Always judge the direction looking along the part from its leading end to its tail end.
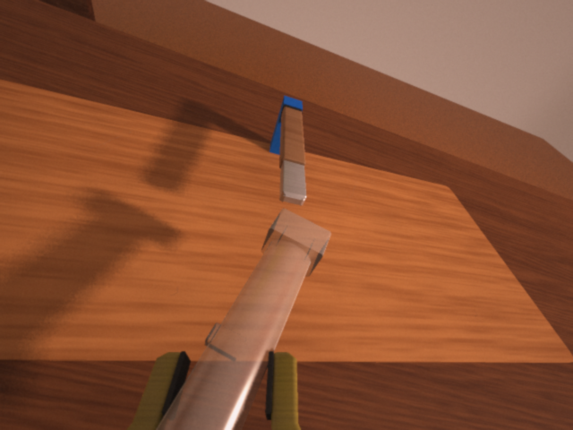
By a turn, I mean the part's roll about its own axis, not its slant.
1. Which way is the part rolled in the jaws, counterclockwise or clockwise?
counterclockwise
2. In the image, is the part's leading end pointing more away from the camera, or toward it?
away
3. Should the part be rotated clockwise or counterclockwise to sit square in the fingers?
clockwise
